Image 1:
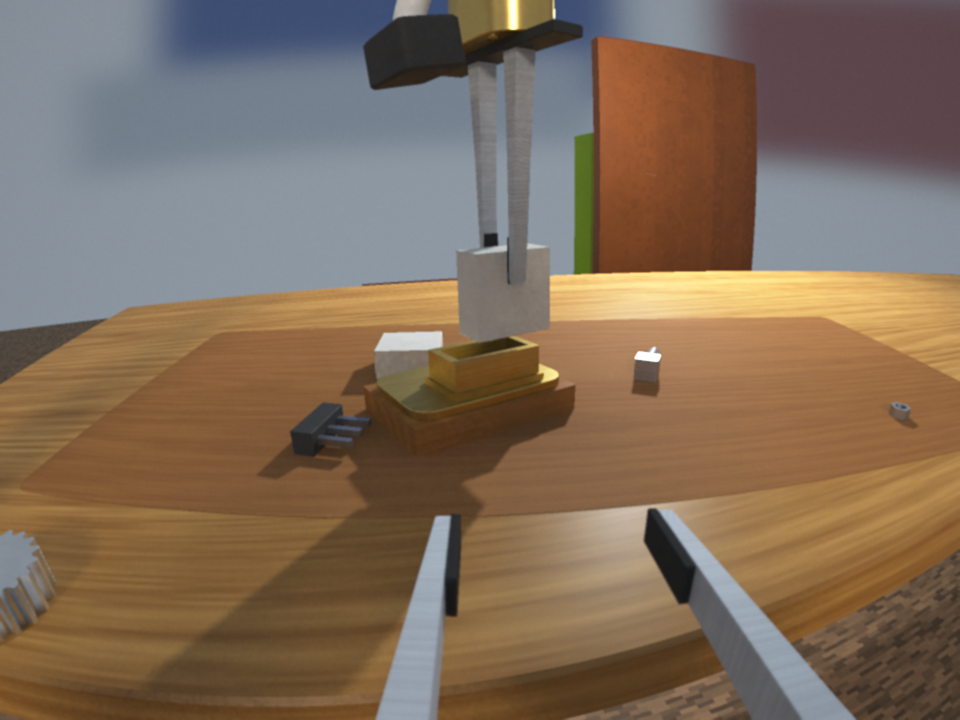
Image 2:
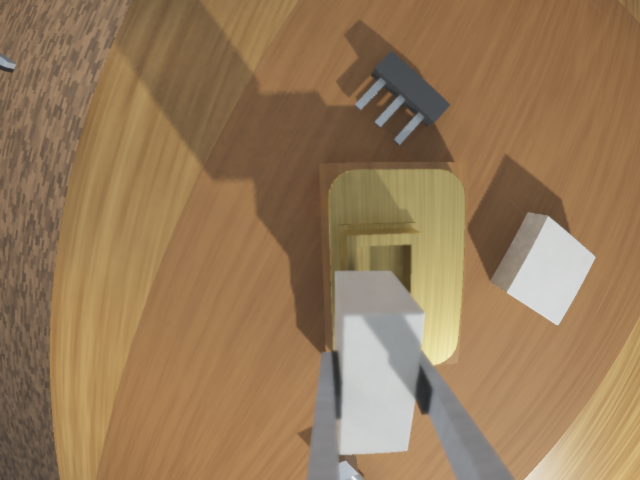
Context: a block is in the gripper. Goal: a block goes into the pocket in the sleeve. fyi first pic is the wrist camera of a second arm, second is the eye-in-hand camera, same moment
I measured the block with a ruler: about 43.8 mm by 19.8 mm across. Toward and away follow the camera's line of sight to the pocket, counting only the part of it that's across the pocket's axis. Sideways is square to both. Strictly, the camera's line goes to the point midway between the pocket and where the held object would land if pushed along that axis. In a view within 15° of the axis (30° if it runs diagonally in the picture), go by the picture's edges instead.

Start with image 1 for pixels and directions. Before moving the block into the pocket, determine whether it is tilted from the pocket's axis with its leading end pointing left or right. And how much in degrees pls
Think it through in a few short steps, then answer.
Leading end at (505, 331)
30 mm back along its center line: (504, 275)
If it were straight, that would be at (504, 274)
The difference has a component of 0.6 px left
At about 1.96 px/mm, that's 0.6 / 1.96 = 0.3 mm
Its rear end leans asin(0.3 / 30) = 1° that way, so its leading end points right
Answer: 1 deg right
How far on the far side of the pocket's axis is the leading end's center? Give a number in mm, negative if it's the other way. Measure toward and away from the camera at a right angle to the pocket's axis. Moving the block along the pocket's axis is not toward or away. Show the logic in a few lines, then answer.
Image 1: leading end at (505, 331), pocket at (484, 347)
Image 2: leading end at (361, 328), pocket at (385, 301)
Let g be the gap along the axis, d the offset away from image 1's camera, and s the offset to the right in image 1
s ≈ 11.3 mm
In image 1 it looks 8.2 mm out along the axis: 0.95 g + 0.3 d - 0.01 s = 8.2
In image 2 it looks 4.7 mm out along the axis: 0.37 g + 0.81 d + 0.45 s = 4.7
Solving: g = 10.4 mm, d = -5.2 mm
Answer: -5.2
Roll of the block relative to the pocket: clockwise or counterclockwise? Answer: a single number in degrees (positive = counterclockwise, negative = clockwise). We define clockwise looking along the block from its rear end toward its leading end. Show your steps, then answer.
Across its leading end, its midline runs from (469, 338) to (537, 324)
Matched to the pocket, that would run from (470, 338) to (537, 324)
So it's rolled about 2° clockwise
Answer: -2
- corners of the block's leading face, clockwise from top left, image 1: (460, 334), (527, 321), (548, 328), (479, 343)
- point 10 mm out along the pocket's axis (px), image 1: (483, 329)
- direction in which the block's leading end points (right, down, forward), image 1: [0.03, 0.95, 0.31]
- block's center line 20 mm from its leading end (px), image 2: (368, 352)
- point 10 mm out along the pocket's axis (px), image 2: (389, 310)
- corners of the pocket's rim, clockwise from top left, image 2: (358, 246), (411, 244), (408, 349), (359, 353)
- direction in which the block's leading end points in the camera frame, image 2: [0.00, -0.15, 0.99]
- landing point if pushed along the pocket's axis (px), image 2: (358, 318)
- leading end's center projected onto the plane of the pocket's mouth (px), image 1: (505, 350)
